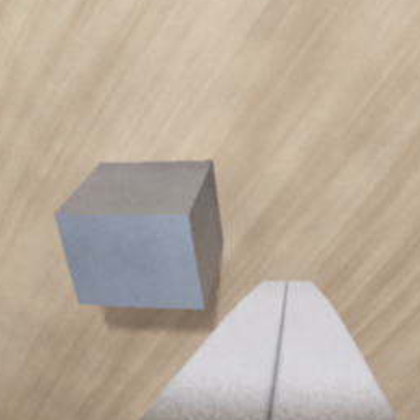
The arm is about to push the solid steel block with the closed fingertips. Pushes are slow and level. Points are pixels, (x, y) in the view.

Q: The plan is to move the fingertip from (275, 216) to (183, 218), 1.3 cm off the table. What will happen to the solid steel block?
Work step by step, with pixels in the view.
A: In the view, it goes mostly left.
The center of mass is at (146, 231). Projected to the push's height, it's at (153, 217).
The push's line passes through the center of mass.
Pushing left, through the center of mass, slides it with almost no turn.
Answer: It slides along with almost no turn.
